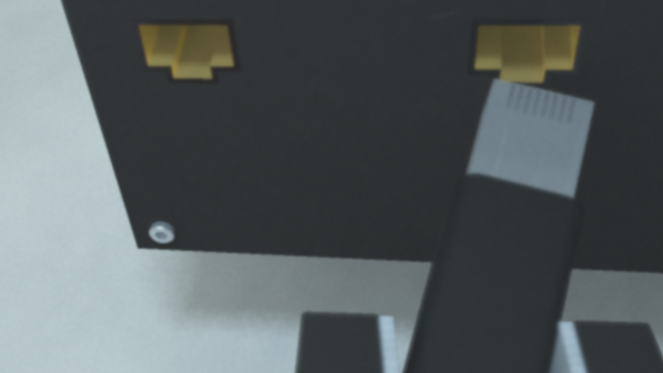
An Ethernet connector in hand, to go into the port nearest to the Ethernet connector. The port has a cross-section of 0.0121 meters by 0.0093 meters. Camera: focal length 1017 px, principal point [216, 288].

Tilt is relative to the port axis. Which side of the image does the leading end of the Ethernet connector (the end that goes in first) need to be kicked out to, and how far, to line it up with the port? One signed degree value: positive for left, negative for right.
12.1°

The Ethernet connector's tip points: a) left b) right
b

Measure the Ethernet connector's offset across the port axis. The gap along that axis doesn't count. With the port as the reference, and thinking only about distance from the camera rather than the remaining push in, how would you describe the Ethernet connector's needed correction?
Further from the camera

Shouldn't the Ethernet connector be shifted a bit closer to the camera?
No

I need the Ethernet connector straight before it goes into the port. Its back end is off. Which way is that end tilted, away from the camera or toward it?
Away from the camera.

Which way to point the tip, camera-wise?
Away from the camera.

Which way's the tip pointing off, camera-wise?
Toward the camera.

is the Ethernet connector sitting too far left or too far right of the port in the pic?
too far right

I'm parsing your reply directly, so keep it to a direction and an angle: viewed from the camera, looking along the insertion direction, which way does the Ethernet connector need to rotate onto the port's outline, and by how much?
counterclockwise 8.0°
